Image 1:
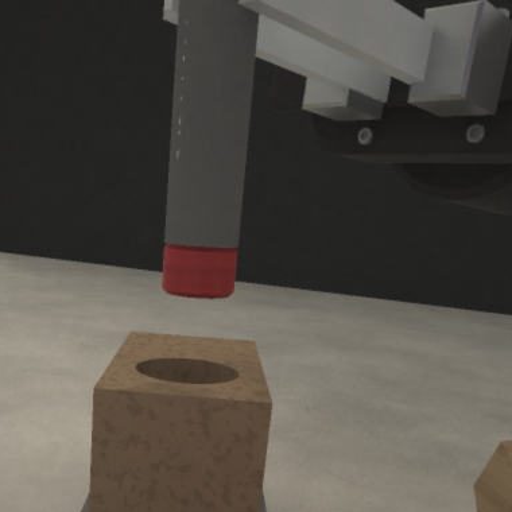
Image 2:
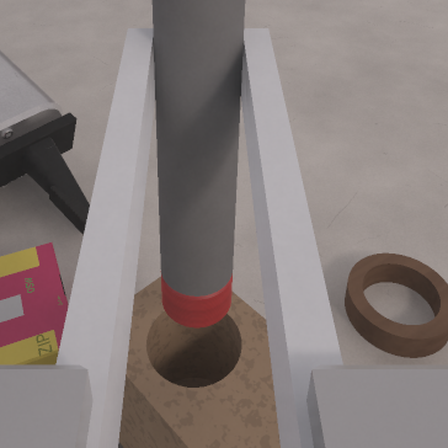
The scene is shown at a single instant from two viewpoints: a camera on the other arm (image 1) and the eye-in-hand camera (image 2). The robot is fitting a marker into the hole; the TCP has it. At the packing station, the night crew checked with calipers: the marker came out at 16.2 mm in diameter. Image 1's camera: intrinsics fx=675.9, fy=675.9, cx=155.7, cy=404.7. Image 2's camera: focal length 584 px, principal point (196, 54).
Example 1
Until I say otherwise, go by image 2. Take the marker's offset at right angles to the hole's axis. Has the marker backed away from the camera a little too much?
No

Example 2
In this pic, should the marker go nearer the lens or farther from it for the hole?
Farther

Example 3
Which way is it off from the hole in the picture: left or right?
Right

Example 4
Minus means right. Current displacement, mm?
-0.6 mm

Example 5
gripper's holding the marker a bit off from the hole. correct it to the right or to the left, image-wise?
to the left
